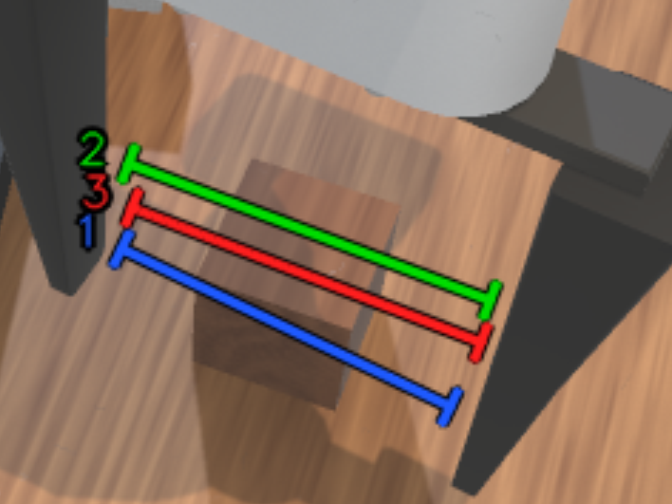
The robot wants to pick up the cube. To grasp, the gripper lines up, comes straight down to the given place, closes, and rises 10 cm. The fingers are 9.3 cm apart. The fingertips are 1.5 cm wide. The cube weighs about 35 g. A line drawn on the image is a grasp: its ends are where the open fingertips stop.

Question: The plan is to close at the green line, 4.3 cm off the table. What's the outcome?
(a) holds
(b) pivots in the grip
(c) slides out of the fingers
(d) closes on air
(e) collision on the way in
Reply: d
